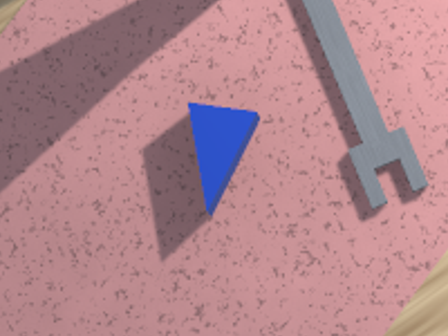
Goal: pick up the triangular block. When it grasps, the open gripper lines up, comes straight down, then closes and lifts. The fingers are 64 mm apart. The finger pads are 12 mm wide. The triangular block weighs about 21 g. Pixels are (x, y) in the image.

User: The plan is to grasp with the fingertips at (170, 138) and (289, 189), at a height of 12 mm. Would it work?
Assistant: Yes
